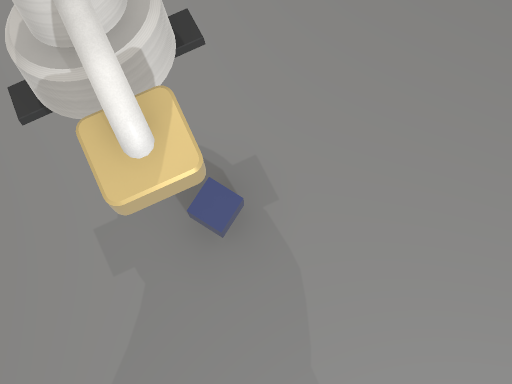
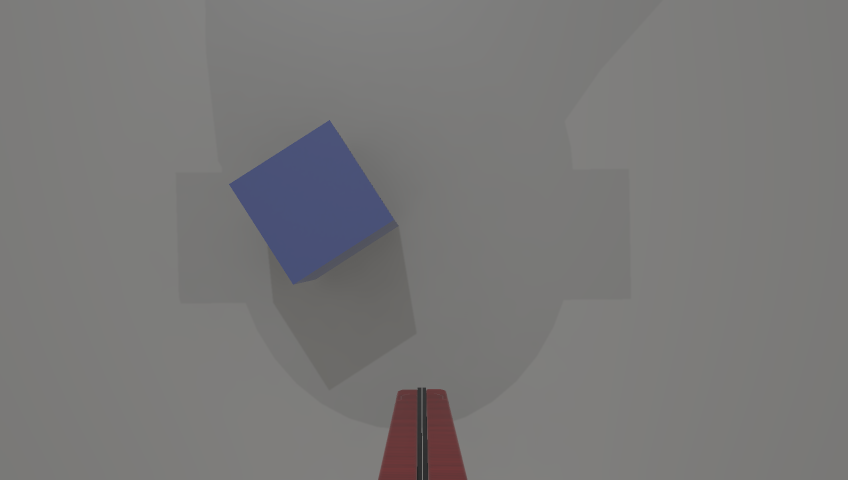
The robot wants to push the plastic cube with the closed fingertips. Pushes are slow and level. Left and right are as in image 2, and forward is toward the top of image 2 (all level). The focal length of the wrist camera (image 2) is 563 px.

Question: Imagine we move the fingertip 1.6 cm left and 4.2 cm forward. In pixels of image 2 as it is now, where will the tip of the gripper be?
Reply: [349, 205]

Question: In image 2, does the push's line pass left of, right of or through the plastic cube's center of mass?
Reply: Right of it

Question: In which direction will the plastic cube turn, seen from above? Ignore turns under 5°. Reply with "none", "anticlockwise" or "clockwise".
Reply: anticlockwise

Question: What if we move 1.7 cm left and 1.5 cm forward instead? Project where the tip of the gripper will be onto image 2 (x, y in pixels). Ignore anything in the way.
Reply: [345, 331]
